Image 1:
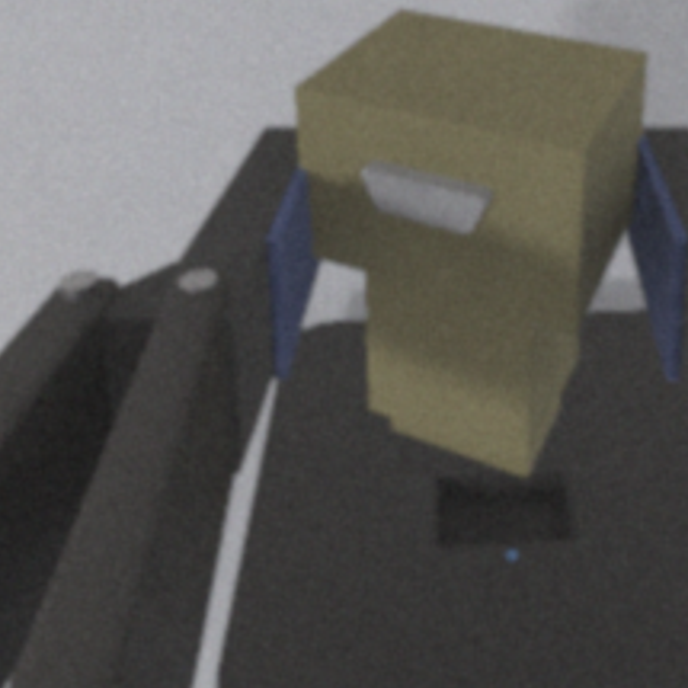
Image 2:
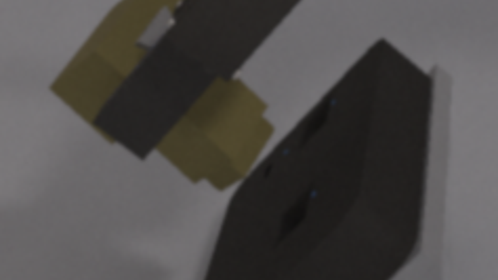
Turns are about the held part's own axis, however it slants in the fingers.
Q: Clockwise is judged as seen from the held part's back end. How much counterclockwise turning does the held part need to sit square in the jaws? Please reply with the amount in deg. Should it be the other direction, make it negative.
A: 23.6

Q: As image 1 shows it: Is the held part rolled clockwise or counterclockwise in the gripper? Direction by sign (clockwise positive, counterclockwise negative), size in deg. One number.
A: 23.6

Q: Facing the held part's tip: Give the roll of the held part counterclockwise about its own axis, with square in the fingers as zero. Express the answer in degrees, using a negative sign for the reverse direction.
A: 23.6

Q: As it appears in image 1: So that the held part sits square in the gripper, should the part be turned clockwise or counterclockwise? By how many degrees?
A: Counterclockwise, 23.6°
